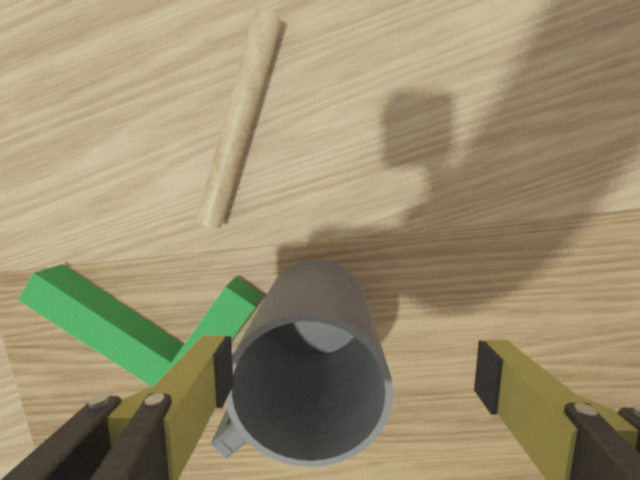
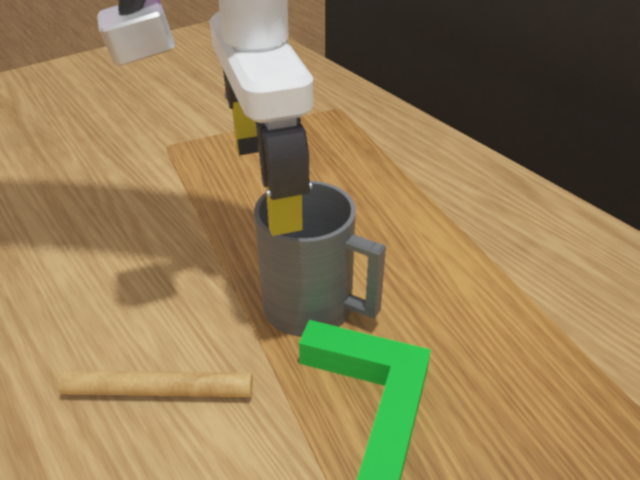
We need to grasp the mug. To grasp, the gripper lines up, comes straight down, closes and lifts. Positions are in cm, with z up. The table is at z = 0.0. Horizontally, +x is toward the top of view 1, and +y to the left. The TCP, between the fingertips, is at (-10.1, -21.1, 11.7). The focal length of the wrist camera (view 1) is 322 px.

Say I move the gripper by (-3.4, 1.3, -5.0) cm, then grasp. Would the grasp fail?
No

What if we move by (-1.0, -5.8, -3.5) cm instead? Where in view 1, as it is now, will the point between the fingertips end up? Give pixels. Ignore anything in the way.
(462, 345)

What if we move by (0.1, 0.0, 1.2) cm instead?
(355, 377)
